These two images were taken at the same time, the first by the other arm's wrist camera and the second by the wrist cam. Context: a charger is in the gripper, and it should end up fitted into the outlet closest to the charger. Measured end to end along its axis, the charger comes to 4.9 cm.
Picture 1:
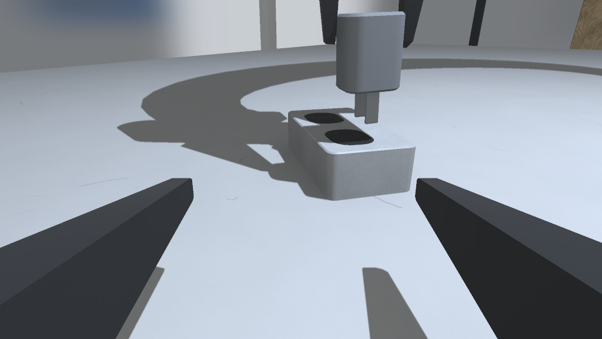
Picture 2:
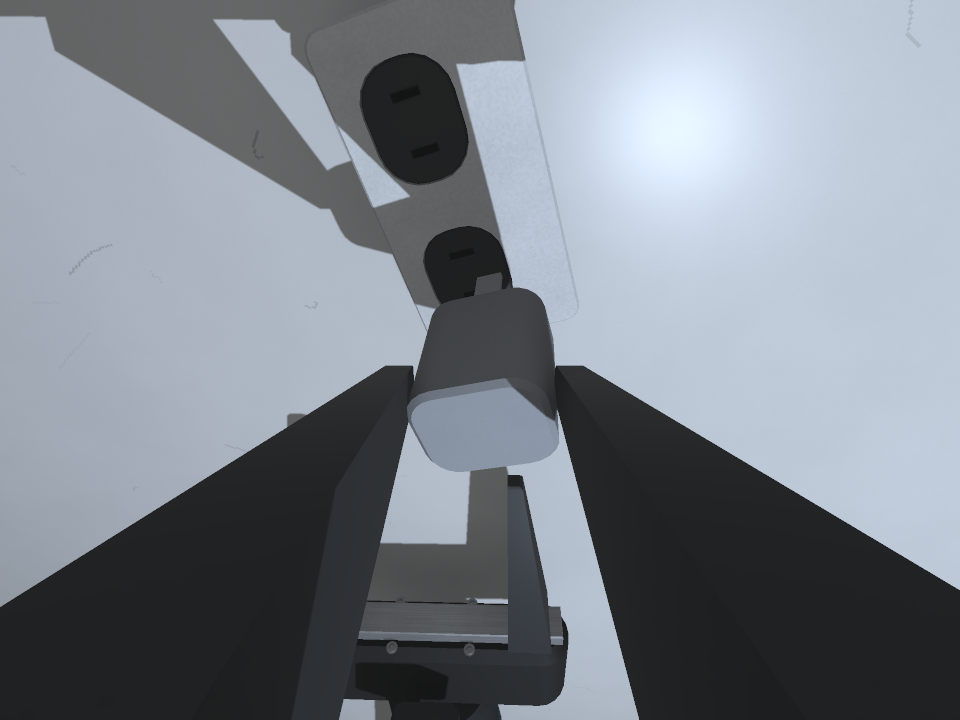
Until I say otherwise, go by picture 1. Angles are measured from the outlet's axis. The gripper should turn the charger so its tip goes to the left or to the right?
So the tip goes to the left.
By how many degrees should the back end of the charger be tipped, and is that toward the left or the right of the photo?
2.0°, toward the right.
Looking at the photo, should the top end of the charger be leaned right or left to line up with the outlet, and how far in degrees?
Right, 2.0°
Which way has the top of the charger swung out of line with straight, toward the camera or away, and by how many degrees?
Toward the camera, 2.2°
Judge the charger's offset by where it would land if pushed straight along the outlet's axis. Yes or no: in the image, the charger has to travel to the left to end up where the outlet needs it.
Yes
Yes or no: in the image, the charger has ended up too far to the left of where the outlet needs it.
No
